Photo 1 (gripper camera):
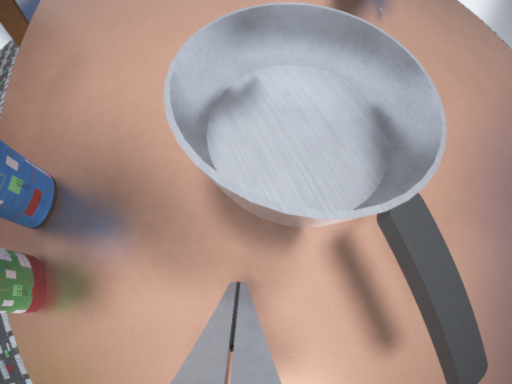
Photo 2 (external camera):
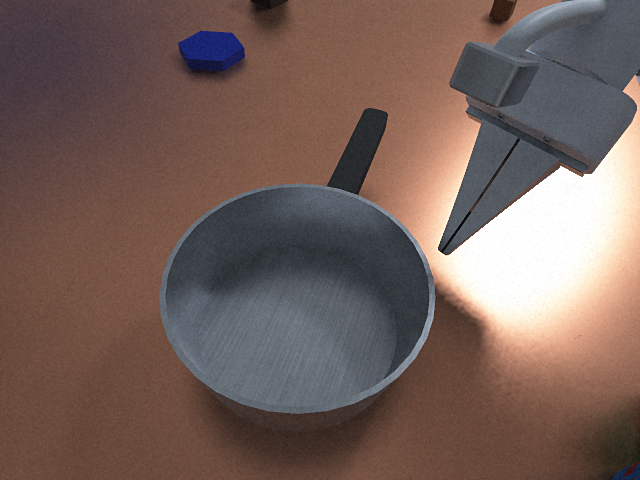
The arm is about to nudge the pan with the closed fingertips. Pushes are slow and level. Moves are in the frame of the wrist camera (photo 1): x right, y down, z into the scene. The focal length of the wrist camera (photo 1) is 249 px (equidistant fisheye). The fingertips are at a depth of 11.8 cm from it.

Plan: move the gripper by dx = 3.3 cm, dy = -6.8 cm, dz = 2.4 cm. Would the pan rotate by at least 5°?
No
